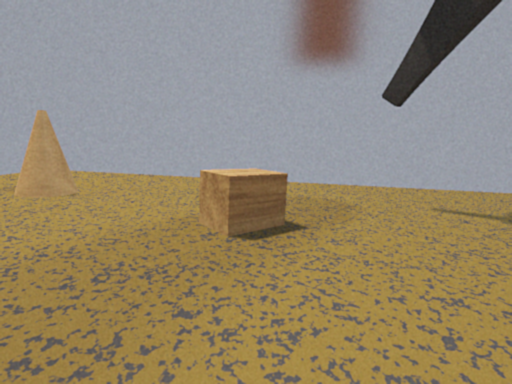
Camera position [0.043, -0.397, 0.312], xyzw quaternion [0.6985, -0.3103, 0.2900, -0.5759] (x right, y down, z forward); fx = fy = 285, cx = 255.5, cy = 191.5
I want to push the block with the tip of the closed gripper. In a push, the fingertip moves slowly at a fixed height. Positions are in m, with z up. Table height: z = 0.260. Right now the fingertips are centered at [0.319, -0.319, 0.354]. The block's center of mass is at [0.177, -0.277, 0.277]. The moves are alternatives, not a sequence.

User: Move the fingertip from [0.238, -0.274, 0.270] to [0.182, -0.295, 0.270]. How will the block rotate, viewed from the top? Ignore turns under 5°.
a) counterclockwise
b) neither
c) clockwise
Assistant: c

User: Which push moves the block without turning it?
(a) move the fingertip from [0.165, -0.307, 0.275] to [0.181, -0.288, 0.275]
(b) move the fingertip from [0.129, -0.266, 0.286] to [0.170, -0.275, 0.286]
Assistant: (b)

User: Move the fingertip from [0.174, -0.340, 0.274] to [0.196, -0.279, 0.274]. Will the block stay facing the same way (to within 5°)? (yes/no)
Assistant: no
